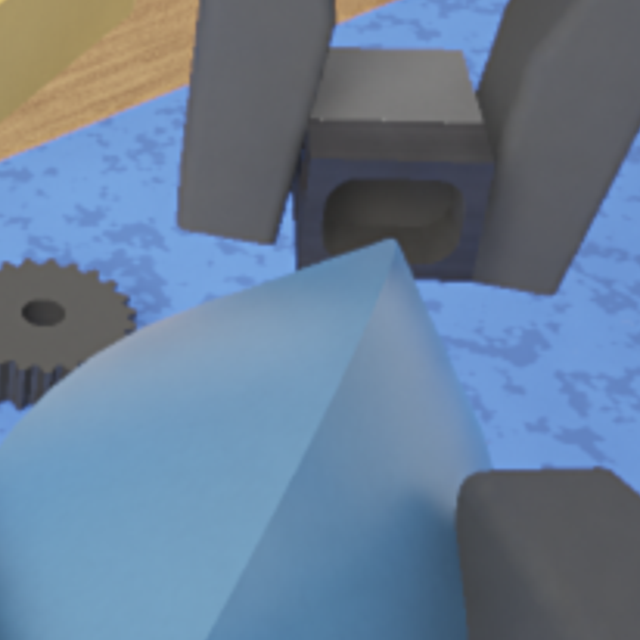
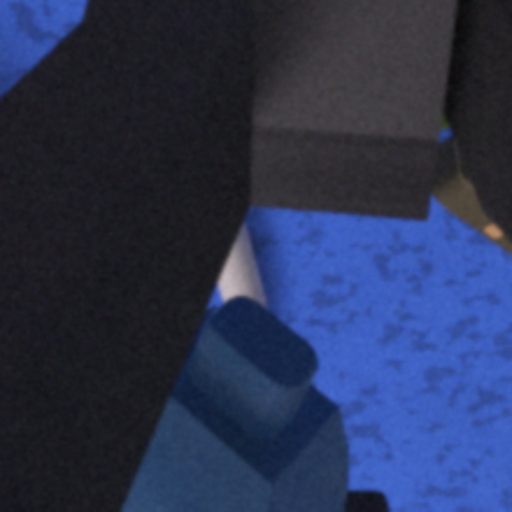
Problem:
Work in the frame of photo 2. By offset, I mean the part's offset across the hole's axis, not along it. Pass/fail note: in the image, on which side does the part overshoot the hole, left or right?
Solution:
Left
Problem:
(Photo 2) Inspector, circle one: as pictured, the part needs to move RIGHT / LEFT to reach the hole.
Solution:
Right
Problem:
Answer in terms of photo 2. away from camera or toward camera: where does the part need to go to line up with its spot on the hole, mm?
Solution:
away from camera, 2.7 mm
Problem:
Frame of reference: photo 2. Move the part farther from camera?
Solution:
Yes
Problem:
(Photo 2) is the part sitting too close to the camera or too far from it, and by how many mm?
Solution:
too close to the camera, 2.7 mm
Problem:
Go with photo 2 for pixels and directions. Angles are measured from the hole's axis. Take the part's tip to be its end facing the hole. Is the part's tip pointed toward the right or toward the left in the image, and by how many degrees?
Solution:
Toward the right, 16°
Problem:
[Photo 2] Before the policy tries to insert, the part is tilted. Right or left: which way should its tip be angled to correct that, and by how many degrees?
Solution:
Left, 16 degrees
